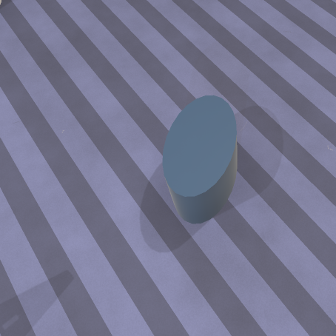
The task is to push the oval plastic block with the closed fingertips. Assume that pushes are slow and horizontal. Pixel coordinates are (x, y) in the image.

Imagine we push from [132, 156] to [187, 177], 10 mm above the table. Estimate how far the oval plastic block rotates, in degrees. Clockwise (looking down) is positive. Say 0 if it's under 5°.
-21
